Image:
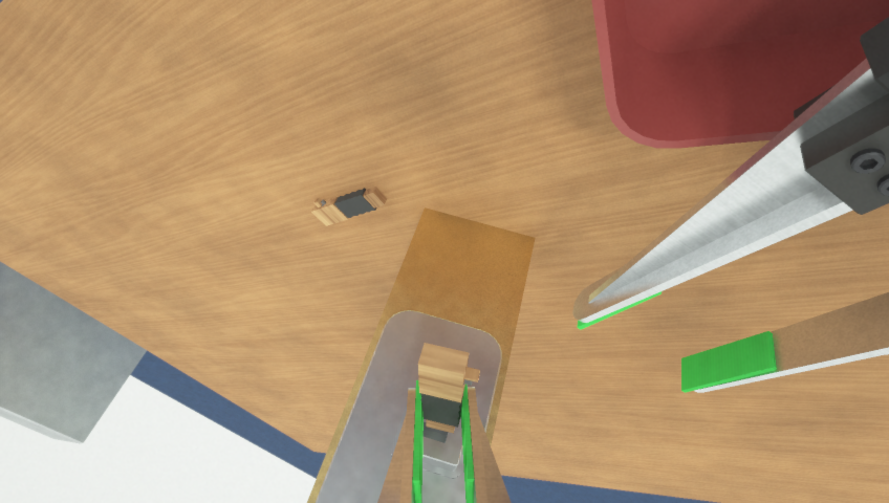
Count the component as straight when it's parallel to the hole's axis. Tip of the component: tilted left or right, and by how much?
Right by 5°

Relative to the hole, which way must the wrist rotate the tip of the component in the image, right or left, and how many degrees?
Left, 5 degrees

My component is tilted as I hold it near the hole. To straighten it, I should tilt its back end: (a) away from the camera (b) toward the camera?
b

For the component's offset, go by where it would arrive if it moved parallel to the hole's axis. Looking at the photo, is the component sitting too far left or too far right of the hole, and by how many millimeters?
Too far right, 2 mm

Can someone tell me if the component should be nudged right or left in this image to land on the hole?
It should be nudged left.

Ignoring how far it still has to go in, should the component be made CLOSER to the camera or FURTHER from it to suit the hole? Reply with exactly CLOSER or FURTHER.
FURTHER

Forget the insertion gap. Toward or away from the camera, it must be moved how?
Away from the camera

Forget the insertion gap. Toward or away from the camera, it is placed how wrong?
Too much toward the camera

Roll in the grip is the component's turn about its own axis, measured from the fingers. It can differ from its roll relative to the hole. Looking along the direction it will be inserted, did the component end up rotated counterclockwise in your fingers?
No
